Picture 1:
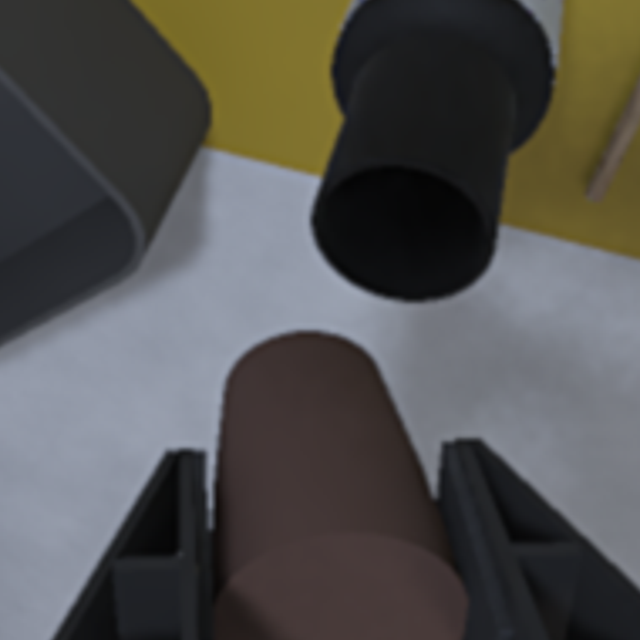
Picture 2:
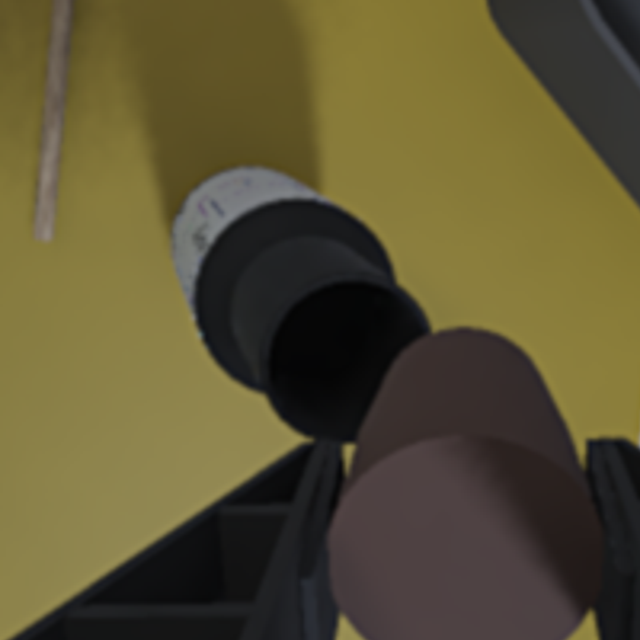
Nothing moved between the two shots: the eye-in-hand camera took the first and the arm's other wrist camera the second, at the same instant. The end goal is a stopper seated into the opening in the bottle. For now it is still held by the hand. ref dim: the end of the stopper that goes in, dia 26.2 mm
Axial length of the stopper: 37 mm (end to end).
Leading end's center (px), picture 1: (303, 394)
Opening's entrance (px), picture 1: (401, 234)
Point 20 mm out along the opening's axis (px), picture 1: (379, 320)
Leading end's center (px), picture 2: (464, 404)
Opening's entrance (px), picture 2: (350, 360)
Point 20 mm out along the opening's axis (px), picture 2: (380, 395)
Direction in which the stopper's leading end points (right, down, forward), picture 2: [-0.01, -0.31, 0.95]
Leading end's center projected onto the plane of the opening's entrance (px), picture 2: (396, 342)
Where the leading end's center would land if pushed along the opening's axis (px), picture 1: (350, 237)

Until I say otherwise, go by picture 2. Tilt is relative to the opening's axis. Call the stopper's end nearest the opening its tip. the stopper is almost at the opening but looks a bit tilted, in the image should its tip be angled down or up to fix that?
its tip should be angled down.

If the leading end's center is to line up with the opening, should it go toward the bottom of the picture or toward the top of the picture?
Down

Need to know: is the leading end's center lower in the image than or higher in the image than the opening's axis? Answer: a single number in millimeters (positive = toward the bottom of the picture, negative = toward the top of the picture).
-2

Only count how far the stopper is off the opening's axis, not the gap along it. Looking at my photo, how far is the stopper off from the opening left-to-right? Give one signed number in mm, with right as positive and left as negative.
+8 mm

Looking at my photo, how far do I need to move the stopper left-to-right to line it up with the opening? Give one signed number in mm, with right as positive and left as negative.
-8 mm

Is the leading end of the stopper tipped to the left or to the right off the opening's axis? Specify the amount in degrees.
Right, 18 deg

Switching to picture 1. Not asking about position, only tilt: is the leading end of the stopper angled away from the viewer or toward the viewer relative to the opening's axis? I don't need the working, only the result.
Away

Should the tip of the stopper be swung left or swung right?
It should be swung right.

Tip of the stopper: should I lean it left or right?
Right.

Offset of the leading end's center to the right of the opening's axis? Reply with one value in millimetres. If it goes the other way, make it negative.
-7

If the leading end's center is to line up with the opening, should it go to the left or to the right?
Right
